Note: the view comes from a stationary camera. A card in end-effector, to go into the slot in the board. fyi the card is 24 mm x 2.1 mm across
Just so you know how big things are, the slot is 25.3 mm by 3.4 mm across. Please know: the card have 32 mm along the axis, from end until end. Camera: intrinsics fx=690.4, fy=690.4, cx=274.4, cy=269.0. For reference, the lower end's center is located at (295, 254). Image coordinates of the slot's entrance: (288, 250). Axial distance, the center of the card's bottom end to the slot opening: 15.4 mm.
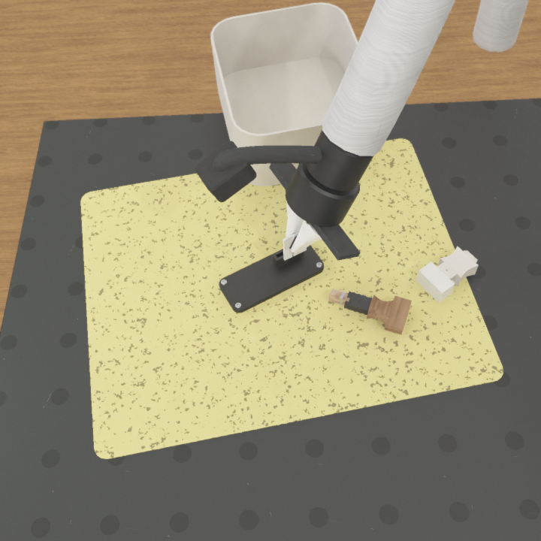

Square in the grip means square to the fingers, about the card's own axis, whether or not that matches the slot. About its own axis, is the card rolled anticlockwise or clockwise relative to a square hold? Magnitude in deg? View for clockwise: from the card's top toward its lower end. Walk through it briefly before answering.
Across its lower end, its midline runs from (284, 259) to (306, 249)
Square in the fingers, that would run from (284, 259) to (306, 249)
So it's rolled about 0°
=> 0 degrees
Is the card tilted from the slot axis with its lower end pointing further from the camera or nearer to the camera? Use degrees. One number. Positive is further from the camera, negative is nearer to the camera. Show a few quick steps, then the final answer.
If it were straight, the card would be seen about 34° from end-on
It's seen about 35° from end-on
Its top leans 35 - 34 = 1° further from the camera, so its lower end points nearer to the camera
=> -1
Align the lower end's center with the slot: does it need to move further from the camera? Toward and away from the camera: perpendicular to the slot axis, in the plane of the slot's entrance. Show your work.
Lower end at (295, 254), slot at (288, 250)
Gap along the axis ≈ 15.4 mm
Pushed straight in, it lands at (295, 263)
Its miss has a component of 12.9 px nearer to the camera
Scale that way ≈ 0.86 px/mm
Offset = 12.9 / 0.86 = 15.0 mm
=> Yes
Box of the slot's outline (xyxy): [275, 244, 300, 257]
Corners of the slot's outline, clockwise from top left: (275, 254), (298, 244), (300, 246), (277, 257)
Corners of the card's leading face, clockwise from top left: (283, 259), (305, 248), (306, 250), (284, 260)
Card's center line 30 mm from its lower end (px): (295, 235)
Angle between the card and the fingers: 25 degrees
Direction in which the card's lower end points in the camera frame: [0.03, 0.56, 0.83]
